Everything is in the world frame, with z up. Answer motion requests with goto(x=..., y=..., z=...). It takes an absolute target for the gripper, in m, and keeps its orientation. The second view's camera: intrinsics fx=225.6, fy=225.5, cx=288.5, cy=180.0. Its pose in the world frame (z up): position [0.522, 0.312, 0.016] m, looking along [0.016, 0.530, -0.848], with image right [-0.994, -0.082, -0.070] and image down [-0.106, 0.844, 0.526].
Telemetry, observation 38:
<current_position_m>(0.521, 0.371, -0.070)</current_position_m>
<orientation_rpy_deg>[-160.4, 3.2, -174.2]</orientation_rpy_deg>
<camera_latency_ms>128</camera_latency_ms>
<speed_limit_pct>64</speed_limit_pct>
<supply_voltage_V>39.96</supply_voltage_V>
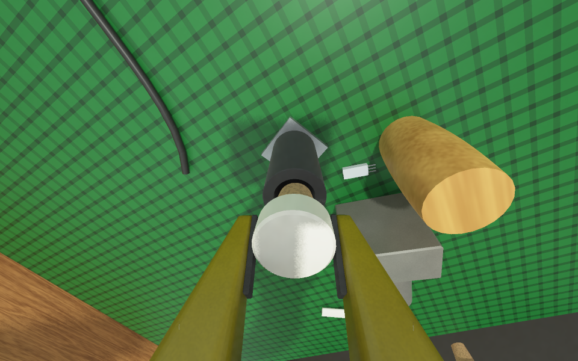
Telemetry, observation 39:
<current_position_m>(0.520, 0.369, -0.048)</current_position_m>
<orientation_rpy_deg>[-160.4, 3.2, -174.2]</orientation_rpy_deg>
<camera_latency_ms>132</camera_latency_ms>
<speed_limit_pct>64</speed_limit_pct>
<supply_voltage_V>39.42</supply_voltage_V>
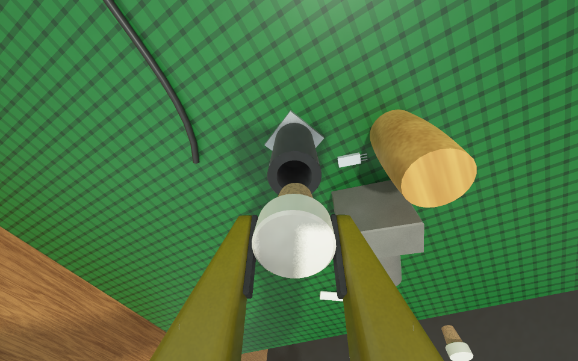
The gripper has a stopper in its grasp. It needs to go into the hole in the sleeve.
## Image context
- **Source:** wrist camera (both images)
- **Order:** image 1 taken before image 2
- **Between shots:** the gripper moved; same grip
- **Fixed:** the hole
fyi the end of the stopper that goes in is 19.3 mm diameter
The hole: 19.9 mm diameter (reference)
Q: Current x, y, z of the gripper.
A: (0.520, 0.369, -0.048)
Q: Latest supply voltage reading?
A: 39.42 V
